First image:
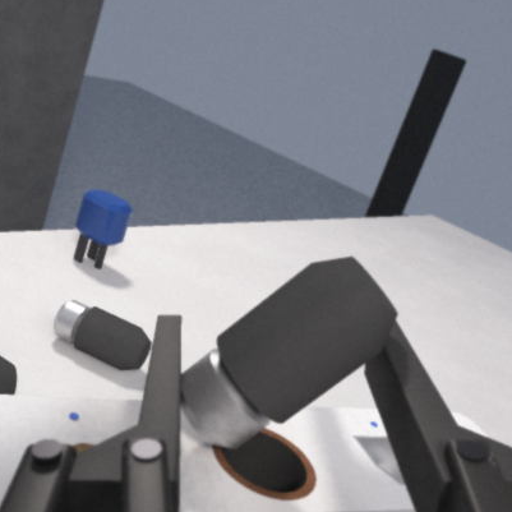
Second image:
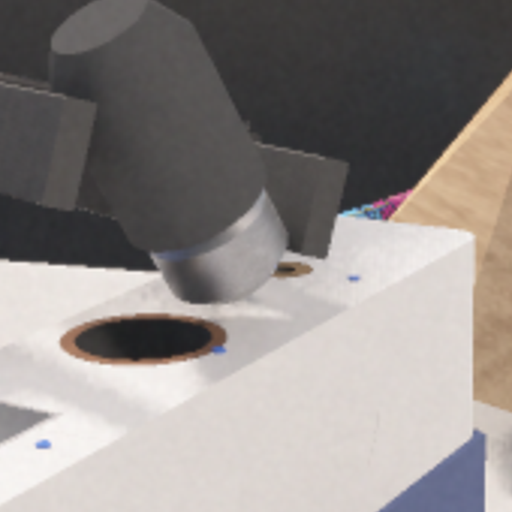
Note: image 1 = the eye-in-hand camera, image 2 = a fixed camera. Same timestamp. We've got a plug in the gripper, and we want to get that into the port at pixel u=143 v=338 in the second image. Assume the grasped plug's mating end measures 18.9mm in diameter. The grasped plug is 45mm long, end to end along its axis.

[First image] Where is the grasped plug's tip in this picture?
[199, 417]

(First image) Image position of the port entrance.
[264, 459]

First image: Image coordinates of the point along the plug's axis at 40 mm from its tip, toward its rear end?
[353, 301]

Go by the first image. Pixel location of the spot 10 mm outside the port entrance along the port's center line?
[281, 423]

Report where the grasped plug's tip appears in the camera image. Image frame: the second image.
[235, 274]

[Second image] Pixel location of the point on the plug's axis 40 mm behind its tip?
[115, 53]

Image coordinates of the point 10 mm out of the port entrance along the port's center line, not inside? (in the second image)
[140, 270]

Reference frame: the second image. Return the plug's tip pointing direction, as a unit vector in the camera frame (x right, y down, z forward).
[0.44, 0.75, 0.49]

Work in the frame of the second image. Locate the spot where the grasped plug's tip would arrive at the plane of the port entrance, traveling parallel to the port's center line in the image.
[236, 314]

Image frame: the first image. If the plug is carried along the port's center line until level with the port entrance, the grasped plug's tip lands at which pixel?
[190, 440]

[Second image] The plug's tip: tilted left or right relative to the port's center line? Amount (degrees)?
Right, 23°

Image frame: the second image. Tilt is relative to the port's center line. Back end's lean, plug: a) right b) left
b

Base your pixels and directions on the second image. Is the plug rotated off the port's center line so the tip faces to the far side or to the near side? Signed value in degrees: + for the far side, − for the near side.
19

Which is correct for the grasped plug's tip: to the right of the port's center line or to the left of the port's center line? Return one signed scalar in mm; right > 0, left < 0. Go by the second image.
14

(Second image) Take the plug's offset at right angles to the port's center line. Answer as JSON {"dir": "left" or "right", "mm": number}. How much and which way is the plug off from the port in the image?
{"dir": "right", "mm": 14}

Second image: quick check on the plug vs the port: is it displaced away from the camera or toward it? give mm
away from the camera, 10 mm

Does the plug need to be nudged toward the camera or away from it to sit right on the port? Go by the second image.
Toward it

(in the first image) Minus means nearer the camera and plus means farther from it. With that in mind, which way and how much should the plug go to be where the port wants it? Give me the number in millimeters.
+6 mm
